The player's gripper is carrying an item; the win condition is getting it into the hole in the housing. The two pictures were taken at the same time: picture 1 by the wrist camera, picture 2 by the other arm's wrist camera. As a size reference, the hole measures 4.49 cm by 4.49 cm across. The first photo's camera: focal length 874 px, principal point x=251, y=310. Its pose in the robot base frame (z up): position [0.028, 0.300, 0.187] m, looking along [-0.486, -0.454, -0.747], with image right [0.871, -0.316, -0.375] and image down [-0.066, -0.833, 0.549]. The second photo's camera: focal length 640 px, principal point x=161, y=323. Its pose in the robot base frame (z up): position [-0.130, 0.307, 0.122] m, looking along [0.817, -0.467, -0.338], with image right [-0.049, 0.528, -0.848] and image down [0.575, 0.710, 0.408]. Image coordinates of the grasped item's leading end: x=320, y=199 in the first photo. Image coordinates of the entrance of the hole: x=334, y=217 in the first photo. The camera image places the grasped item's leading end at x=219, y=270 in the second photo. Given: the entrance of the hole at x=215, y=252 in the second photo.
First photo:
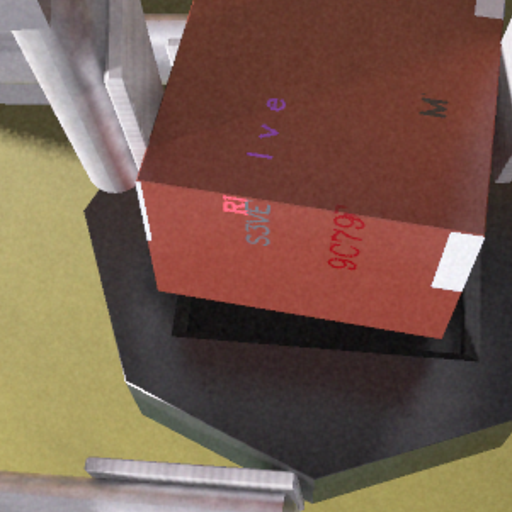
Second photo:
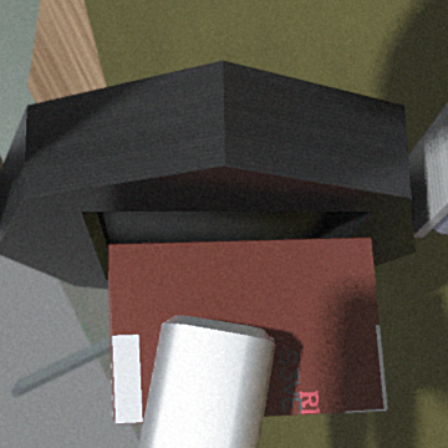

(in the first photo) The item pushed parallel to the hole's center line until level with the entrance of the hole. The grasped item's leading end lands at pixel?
x=319, y=213

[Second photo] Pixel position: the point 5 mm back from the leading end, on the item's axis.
x=220, y=294

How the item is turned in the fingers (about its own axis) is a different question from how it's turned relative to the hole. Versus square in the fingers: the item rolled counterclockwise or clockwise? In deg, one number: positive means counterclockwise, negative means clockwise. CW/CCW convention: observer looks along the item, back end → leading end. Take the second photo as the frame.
-12

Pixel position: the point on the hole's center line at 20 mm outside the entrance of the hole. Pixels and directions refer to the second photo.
x=216, y=349

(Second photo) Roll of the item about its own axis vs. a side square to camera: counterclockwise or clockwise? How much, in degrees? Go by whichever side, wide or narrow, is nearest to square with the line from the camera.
Clockwise, 11 degrees

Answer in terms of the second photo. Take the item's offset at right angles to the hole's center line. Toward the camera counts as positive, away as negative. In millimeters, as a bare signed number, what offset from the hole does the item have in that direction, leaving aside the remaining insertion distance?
2

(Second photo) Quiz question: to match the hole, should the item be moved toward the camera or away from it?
Away from it

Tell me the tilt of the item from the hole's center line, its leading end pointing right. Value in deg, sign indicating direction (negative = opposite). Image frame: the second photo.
-3

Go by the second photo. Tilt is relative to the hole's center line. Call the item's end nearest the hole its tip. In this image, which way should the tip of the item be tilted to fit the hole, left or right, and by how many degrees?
Right, 3 degrees

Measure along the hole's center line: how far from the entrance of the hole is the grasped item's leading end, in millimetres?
4 mm

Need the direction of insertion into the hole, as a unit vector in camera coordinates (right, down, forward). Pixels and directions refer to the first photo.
[0.05, 0.42, 0.90]

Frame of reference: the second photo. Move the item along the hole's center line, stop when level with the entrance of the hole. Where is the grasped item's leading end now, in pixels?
x=218, y=248

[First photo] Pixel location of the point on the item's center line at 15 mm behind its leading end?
x=326, y=141

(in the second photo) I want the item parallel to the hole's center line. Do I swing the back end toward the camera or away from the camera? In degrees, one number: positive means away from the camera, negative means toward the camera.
-2

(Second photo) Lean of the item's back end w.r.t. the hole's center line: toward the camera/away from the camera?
Away

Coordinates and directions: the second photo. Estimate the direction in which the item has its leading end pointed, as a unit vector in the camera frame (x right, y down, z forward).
[-0.05, -0.99, 0.14]

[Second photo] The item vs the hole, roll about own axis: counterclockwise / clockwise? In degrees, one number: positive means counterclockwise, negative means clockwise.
-5

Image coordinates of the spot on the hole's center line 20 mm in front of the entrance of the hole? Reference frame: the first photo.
x=339, y=147
